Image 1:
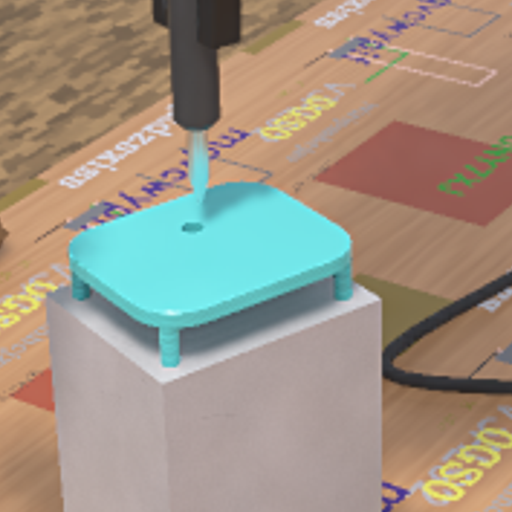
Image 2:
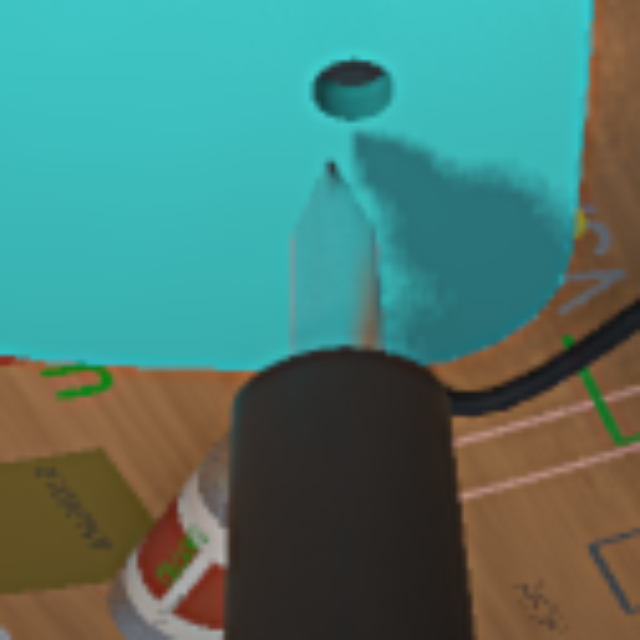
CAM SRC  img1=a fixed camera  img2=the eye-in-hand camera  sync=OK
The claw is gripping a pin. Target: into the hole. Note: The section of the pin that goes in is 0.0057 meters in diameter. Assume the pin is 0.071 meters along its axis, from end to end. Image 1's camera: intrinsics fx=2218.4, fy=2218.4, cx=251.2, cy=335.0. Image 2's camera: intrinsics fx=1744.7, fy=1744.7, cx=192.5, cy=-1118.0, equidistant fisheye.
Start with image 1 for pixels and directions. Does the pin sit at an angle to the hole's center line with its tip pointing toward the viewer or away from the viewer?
toward

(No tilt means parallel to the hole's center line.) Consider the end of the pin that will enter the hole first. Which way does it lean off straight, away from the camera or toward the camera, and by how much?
Toward the camera, 2.1°

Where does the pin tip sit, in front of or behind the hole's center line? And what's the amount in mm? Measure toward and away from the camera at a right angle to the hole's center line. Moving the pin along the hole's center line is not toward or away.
0 mm
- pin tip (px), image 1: (200, 204)
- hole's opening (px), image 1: (192, 227)
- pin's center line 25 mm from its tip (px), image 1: (196, 118)
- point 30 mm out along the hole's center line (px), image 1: (187, 126)
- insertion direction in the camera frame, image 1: [0.03, 0.86, 0.51]
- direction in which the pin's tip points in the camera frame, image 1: [0.03, 0.88, 0.48]
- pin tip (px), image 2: (329, 164)
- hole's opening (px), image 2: (353, 90)
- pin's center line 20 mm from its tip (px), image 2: (338, 356)
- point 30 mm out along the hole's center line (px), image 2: (357, 363)
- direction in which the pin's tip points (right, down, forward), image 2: [0.04, 0.03, 1.00]
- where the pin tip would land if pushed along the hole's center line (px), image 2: (329, 109)
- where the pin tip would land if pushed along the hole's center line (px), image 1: (201, 227)
